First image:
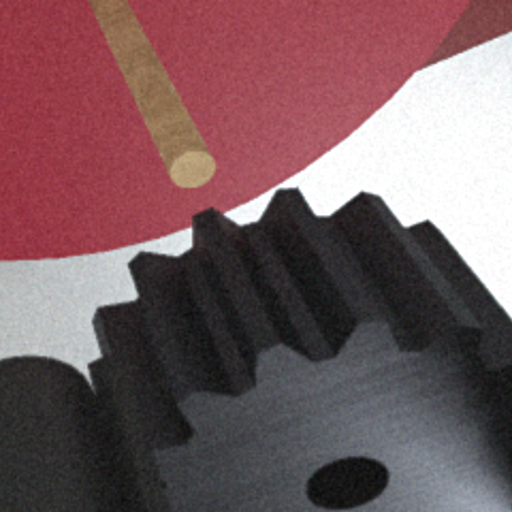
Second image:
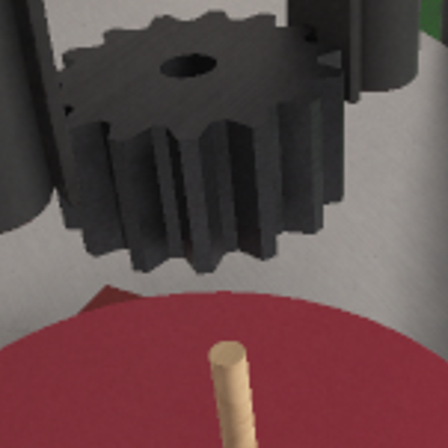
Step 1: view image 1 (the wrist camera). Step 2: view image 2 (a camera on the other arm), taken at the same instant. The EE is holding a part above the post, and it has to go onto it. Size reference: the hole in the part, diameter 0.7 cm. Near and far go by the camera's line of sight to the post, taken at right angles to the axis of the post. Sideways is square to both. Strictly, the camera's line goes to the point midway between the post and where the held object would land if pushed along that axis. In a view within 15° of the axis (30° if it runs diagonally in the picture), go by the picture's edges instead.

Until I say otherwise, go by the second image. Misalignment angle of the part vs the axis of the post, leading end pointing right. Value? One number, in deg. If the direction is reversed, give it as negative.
0
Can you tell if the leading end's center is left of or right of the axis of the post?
Left
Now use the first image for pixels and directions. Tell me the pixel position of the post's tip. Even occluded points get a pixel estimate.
[192, 169]
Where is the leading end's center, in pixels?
[273, 337]
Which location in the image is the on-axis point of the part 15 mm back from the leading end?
[335, 459]
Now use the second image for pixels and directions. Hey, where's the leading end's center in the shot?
[202, 186]
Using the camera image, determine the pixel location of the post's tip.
[227, 353]
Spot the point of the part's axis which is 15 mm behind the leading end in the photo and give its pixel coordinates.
[190, 84]
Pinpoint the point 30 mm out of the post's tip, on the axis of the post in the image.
[207, 186]
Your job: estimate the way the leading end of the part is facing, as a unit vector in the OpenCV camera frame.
[0.03, 0.72, 0.69]
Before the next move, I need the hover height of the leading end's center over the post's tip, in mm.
30.1 mm
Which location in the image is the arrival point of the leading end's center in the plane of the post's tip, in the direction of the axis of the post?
[223, 353]
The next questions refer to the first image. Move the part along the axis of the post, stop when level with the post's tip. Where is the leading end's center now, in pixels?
[188, 167]
